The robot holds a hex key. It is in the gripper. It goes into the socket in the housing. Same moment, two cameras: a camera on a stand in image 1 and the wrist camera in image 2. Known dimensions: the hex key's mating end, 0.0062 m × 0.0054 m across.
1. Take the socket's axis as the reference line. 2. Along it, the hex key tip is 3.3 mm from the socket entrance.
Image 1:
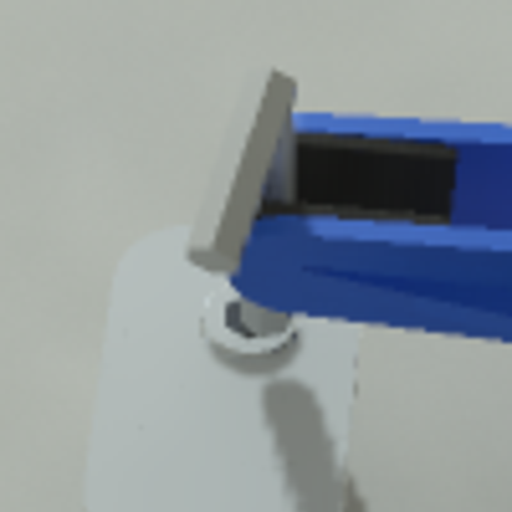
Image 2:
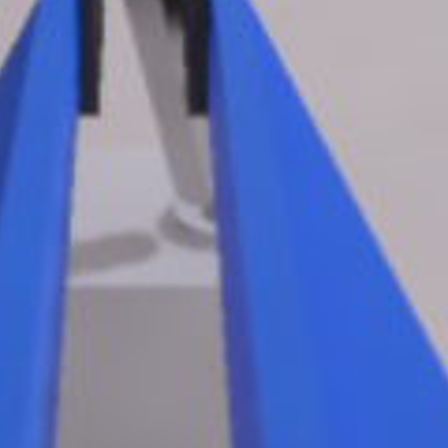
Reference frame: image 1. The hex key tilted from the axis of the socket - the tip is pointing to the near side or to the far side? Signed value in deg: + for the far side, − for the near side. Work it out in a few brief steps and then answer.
If it were straight, the hex key would be seen about 38° from end-on
It's seen about 24° from end-on
Its rear end leans 38 - 24 = 14° to the near side, so its tip points to the far side
So: 14
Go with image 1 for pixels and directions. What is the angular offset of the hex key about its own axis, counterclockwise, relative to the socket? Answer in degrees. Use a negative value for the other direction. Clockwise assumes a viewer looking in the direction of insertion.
-11
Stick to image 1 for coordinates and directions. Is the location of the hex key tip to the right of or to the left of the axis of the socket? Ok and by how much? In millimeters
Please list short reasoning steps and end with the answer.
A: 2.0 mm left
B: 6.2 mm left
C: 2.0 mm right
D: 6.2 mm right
Tip at (267, 316), socket at (250, 316)
Gap along the axis ≈ 3.3 mm
Pushed straight in, it lands at (266, 334)
Its miss has a component of 17.3 px right
Scale that way ≈ 8.86 px/mm
Offset = 17.3 / 8.86 = 2.0 mm
So: C
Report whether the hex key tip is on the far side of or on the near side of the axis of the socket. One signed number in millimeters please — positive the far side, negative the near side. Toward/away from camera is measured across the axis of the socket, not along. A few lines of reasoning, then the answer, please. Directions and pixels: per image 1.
Image 1: tip at (267, 316), socket at (250, 316)
Image 2: tip at (203, 192), socket at (222, 208)
Let g be the gap along the axis, d the offset away from image 1's camera, and s the offset to the right in image 1
s ≈ 2.0 mm
In image 1 it looks 0.2 mm out along the axis: 0.61 g + 0.79 d = 0.2
In image 2 it looks 1.6 mm out along the axis: 0.84 g + 0.06 d - 0.54 s = 1.6
Solving: g = 3.4 mm, d = -2.3 mm
So: -2.3
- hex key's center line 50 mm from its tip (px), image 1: (263, 117)
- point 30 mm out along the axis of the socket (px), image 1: (260, 148)
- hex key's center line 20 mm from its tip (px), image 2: (160, 31)
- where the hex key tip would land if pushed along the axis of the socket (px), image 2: (202, 218)
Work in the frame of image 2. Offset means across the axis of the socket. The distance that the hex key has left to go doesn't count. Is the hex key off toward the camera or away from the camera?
toward the camera
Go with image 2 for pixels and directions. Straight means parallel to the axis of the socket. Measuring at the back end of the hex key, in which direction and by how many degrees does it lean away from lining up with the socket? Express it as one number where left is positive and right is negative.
+14°
